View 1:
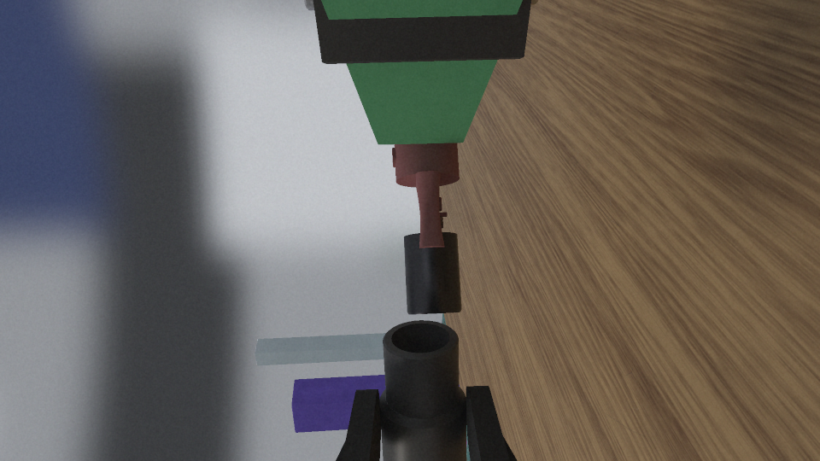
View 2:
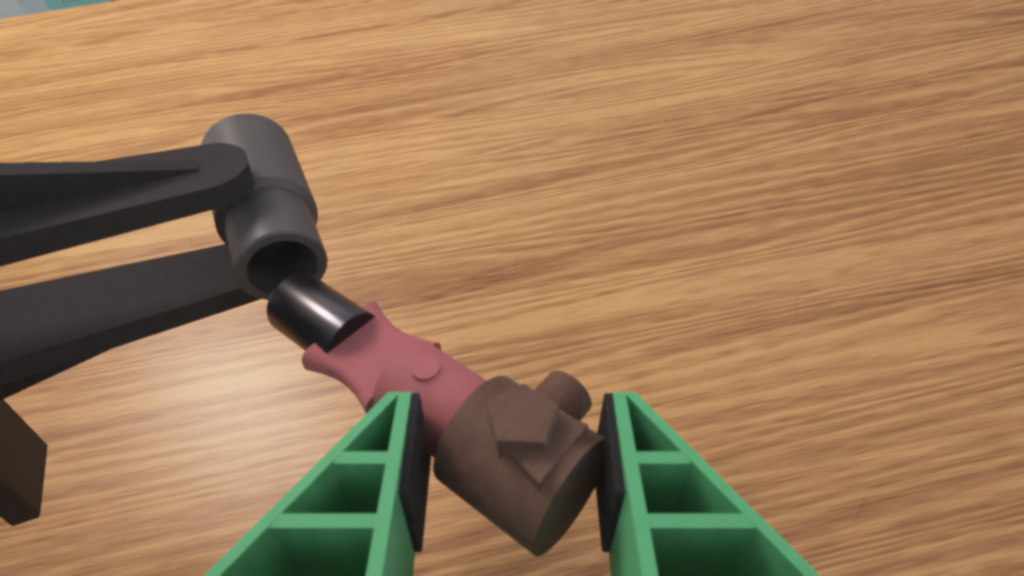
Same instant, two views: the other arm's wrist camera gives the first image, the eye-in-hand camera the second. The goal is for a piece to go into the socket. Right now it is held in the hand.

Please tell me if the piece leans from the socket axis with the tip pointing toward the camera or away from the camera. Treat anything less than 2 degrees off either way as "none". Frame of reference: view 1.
toward
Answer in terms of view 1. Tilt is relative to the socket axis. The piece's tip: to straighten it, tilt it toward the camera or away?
Away, by 26.5°.
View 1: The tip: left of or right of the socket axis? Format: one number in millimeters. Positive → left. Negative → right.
-3.0
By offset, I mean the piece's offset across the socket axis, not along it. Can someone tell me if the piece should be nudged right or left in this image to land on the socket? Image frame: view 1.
It should be nudged left.
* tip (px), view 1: (434, 313)
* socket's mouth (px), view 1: (420, 337)
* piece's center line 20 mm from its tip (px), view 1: (429, 216)
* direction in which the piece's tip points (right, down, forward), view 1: [0.05, 0.99, -0.14]
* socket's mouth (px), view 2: (283, 268)
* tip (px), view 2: (293, 300)
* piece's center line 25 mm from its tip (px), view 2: (393, 371)
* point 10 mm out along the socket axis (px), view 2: (294, 305)
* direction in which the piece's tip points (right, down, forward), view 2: [-0.78, -0.43, 0.45]
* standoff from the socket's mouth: 5.4 mm
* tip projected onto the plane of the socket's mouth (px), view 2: (287, 280)
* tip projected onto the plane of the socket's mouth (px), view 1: (435, 337)
